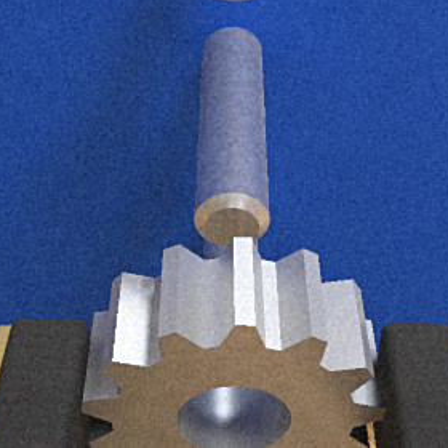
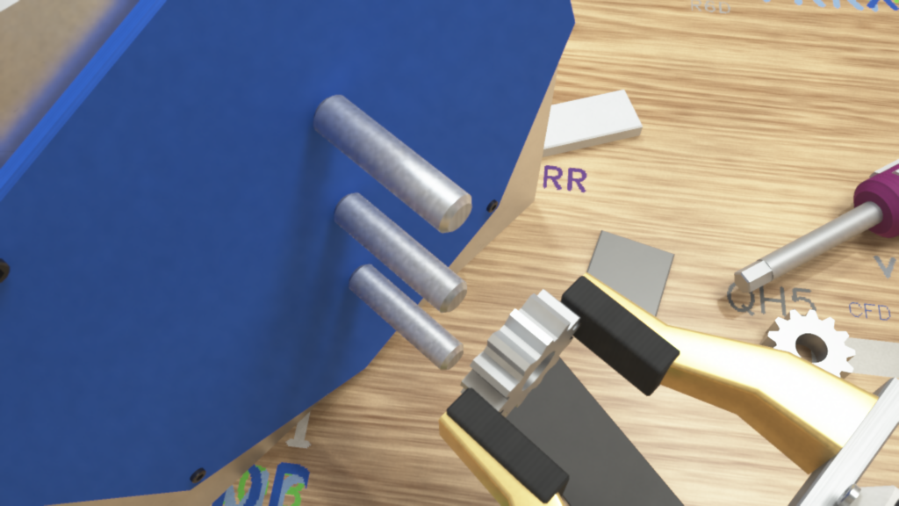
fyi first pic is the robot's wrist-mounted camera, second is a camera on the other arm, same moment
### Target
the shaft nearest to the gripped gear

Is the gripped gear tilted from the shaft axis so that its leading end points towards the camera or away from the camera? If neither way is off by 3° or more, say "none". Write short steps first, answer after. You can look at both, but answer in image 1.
If it were straight, the gripped gear would be seen about 52° from end-on
It's seen about 54° from end-on
Its tail end leans 54 - 52 = 2° away from the camera, so its leading end points towards the camera
Final answer: none
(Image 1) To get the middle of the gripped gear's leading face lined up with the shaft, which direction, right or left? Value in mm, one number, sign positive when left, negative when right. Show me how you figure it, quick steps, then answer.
Leading end at [232, 332], shaft at [231, 228]
Gap along the axis ≈ 13.5 mm
Pushed straight on, it lands at [232, 233]
Its miss has a component of 0.4 px right
Scale that way ≈ 8.79 px/mm
Offset = 0.4 / 8.79 = 0.0 mm
Final answer: 0.0
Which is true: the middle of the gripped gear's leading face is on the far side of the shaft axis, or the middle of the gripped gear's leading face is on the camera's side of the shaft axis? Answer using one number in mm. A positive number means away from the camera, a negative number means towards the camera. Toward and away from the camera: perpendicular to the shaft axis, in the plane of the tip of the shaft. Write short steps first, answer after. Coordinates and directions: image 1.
Image 1: leading end at [232, 332], shaft at [231, 228]
Image 2: leading end at [503, 341], shaft at [457, 300]
Let g be the gap along the axis, d the offset away from image 1's camera, and s the offset to the right in image 1
s ≈ 0.0 mm
In image 1 it looks 10.3 mm out along the axis: 0.72 g + 0.69 d = 10.3
In image 2 it looks 13.2 mm out along the axis: 0.96 g + 0.27 d + 0.1 s = 13.2
Solving: g = 13.5 mm, d = 0.8 mm
Final answer: 0.8
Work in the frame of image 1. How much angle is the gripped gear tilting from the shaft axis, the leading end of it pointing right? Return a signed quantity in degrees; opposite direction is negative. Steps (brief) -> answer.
Leading end at [232, 332]
10 mm back along its center line: [233, 424]
If it were straight, that would be at [232, 423]
The difference has a component of 1.6 px right
At about 10.83 px/mm, that's 1.6 / 10.83 = 0.1 mm
Its tail end leans asin(0.1 / 10) = 1° that way, so its leading end points left
Final answer: -1
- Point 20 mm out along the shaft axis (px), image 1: [231, 383]
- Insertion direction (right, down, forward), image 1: [-0.01, -0.54, 0.84]
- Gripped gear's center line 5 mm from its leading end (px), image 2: [521, 356]
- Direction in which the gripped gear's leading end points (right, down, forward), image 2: [-0.74, -0.60, 0.31]
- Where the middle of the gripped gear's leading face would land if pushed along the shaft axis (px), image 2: [457, 302]
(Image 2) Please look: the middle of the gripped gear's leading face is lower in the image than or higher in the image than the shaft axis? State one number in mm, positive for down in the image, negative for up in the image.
0.2
